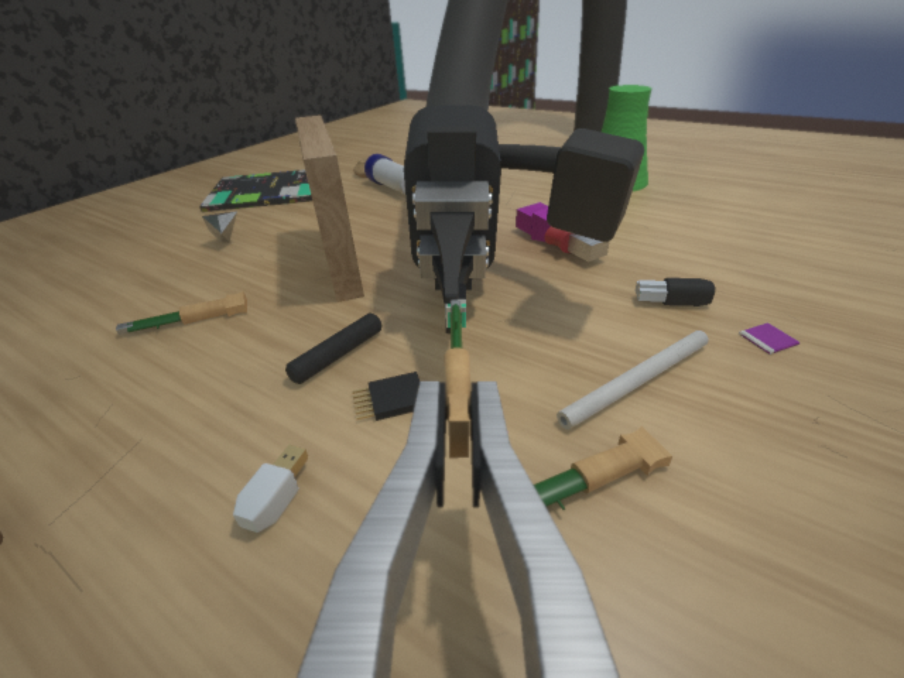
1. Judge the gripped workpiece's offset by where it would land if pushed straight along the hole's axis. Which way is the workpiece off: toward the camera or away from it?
Toward the camera, 7 mm.
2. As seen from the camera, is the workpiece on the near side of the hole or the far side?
near
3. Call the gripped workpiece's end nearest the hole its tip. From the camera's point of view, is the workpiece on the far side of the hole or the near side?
The near side
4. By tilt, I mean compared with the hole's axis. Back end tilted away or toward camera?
away
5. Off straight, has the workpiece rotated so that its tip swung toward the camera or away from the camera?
Toward the camera
